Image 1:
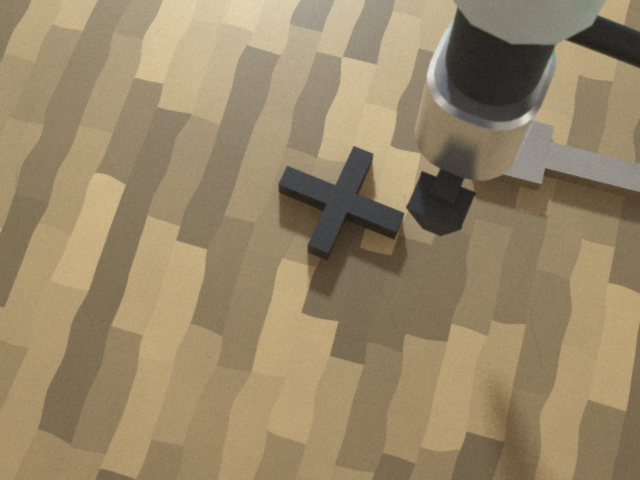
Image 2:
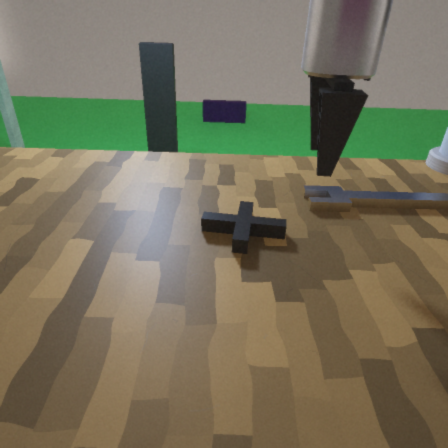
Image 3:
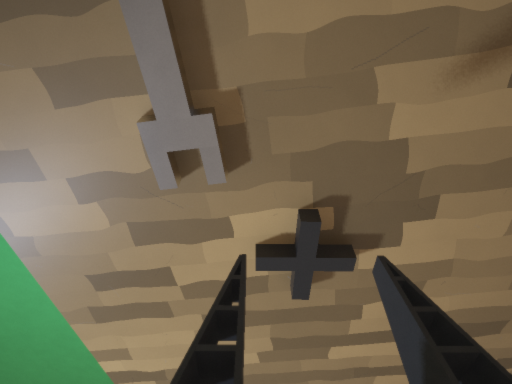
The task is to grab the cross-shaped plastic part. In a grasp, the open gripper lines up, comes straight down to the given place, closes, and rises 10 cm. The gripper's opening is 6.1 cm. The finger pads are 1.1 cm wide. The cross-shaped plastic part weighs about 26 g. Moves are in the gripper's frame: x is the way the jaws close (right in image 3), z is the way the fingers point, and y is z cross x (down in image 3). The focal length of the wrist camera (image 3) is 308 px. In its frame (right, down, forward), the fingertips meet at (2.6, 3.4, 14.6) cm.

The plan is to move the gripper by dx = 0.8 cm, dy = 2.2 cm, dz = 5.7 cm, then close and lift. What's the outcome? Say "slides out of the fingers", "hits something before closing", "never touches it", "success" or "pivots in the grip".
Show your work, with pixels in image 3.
Open fingertips: (261, 223) and (352, 223)
Their height above the table: 1.7 cm
Way in: clear.
Between the pads: nothing. They close 0.2 cm short of it.
Answer: never touches it

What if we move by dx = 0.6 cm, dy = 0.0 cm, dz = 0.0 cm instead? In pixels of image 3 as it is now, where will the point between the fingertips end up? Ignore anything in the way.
(323, 263)

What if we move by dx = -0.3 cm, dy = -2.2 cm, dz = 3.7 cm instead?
(298, 183)

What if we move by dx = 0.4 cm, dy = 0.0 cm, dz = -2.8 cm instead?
(330, 315)

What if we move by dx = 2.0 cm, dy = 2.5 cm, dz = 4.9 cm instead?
(326, 235)
